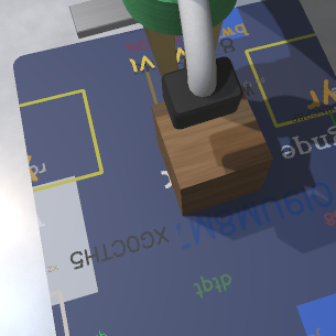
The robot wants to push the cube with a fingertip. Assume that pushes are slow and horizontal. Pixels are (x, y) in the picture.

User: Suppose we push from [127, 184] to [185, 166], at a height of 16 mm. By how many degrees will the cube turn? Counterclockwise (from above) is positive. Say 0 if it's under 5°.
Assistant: 0
